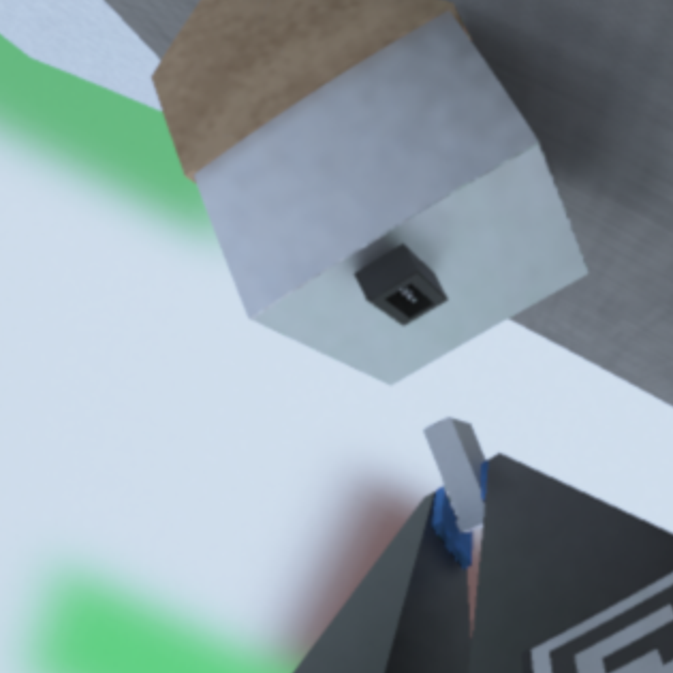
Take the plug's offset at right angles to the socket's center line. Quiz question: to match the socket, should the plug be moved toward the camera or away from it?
Away from it
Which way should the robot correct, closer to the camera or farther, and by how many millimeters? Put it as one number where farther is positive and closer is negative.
+6.4 mm
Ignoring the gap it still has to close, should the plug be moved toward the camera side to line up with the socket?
No
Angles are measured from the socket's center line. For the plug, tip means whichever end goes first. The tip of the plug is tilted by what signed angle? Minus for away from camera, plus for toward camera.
+4°
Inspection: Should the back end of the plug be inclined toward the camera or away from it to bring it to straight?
The back end should be inclined 4° toward the camera.
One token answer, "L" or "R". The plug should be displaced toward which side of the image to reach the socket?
R
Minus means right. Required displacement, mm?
-3.8 mm
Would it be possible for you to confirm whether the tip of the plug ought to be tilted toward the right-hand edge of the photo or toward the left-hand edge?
It ought to be tilted toward the left-hand edge.
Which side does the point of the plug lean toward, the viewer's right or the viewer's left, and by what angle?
The viewer's right, 4°
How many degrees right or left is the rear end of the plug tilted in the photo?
4° left.
